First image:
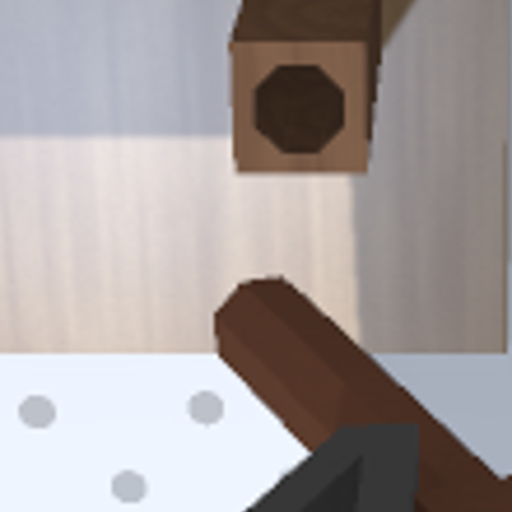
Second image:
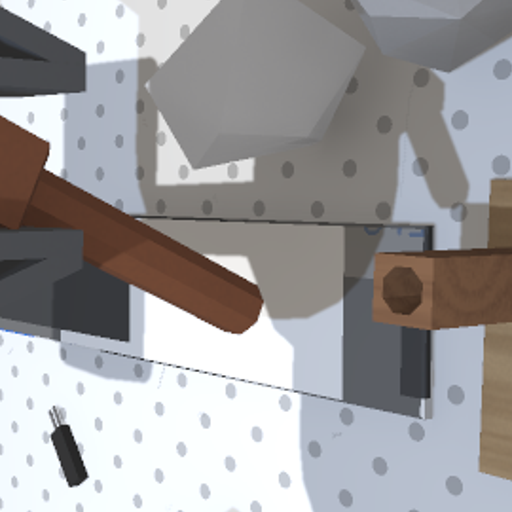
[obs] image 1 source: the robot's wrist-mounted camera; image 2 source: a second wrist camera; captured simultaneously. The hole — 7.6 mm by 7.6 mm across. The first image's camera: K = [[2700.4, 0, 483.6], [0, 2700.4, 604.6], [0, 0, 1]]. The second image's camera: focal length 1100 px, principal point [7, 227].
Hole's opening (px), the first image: [298, 108]
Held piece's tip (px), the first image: [263, 326]
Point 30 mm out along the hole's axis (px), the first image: [274, 227]
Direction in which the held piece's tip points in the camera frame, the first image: [-0.40, -0.42, 0.81]
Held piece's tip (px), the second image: [241, 308]
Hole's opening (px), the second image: [402, 290]
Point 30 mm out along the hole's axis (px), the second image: [266, 300]
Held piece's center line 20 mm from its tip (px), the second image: [138, 254]
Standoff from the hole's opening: 39.0 mm
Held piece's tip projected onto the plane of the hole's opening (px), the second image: [424, 295]
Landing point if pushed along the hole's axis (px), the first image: [296, 158]
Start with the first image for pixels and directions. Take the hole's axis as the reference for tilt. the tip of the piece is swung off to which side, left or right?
left
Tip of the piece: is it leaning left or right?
Left.
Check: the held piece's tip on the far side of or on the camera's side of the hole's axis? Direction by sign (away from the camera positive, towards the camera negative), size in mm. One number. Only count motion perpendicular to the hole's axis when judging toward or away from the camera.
4.2
